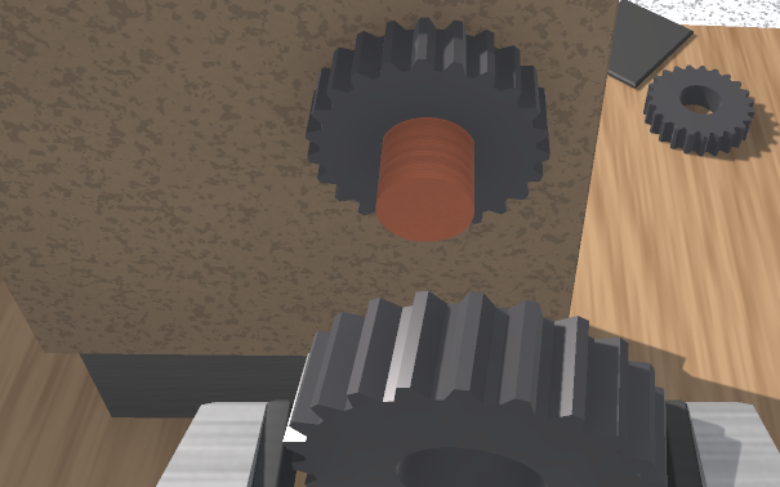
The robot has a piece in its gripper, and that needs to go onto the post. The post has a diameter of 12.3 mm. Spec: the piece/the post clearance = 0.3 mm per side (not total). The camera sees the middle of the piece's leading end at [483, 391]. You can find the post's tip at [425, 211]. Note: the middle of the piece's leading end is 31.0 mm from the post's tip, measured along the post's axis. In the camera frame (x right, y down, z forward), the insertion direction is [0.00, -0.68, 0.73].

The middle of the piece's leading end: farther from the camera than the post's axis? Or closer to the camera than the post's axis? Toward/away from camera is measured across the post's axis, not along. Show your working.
Leading end at [483, 391], post at [425, 211]
Gap along the axis ≈ 31.0 mm
Pushed straight on, it lands at [481, 146]
Its miss has a component of 66.0 px closer to the camera
Scale that way ≈ 5.6 px/mm
Offset = 66.0 / 5.6 = 11.8 mm
Answer: Closer

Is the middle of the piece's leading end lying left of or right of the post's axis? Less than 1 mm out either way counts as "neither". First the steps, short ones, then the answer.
Leading end at [483, 391], post at [425, 211]
Gap along the axis ≈ 31.0 mm
Pushed straight on, it lands at [481, 146]
Its miss has a component of 55.0 px right
Scale that way ≈ 8.33 px/mm
Offset = 55.0 / 8.33 = 6.6 mm
Answer: Right

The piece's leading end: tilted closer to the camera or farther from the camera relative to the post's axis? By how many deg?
Closer, 3 degrees

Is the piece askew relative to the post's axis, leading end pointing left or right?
Right

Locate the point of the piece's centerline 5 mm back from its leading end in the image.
[476, 444]

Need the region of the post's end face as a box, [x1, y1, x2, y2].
[375, 178, 473, 241]

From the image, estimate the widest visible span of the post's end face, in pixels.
98 px

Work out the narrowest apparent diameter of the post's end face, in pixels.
63 px

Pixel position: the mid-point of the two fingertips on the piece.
[477, 417]

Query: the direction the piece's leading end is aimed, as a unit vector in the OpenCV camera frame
[0.13, -0.71, 0.70]

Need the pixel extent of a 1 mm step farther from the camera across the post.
5.2

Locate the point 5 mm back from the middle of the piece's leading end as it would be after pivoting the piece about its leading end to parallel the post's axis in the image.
[483, 444]

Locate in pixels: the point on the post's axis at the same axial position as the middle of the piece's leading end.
[412, 450]
